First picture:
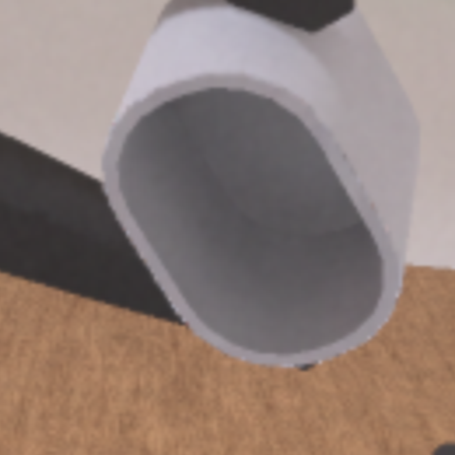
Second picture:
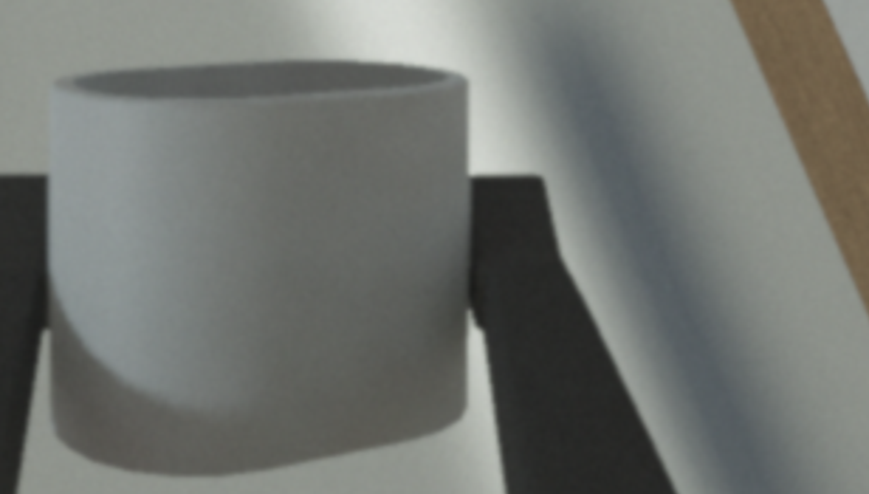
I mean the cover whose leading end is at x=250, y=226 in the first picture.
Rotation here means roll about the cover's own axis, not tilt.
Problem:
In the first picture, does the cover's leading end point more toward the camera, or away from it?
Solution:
toward
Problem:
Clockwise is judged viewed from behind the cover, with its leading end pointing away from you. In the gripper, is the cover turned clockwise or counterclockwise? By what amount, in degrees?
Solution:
clockwise, 29 degrees
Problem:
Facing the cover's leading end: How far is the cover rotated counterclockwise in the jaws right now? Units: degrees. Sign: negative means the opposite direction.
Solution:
+29
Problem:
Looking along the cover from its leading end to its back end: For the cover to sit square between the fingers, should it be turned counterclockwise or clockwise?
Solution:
clockwise
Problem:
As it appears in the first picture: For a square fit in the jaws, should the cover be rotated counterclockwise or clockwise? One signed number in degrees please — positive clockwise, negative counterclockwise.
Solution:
+29
